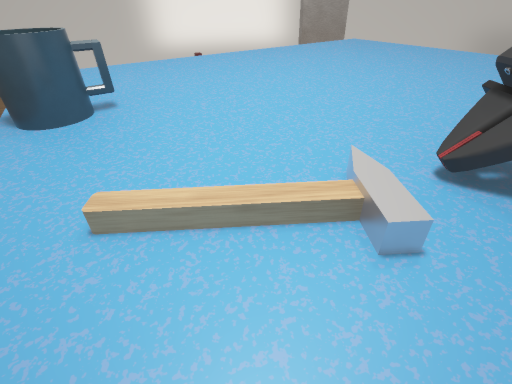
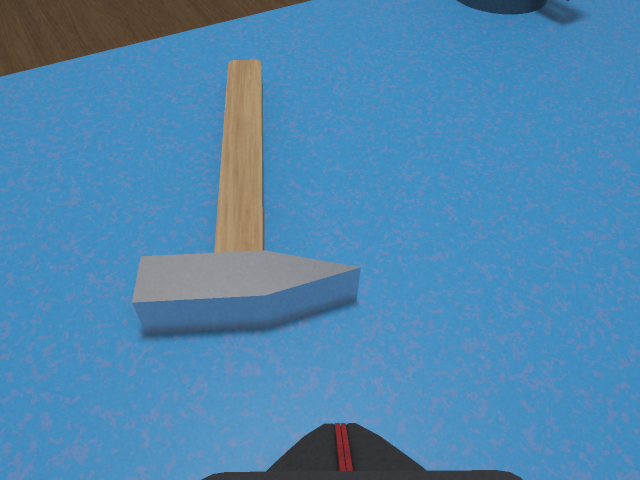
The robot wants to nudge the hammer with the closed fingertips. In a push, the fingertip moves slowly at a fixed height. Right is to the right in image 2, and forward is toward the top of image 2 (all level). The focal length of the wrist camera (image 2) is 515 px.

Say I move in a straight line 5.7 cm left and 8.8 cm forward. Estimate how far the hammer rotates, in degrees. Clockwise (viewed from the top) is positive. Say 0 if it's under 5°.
0

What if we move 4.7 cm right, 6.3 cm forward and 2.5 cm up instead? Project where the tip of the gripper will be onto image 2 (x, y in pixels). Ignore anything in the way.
(472, 237)

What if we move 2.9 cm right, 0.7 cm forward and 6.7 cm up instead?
(489, 299)

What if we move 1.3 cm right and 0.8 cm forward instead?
(379, 417)
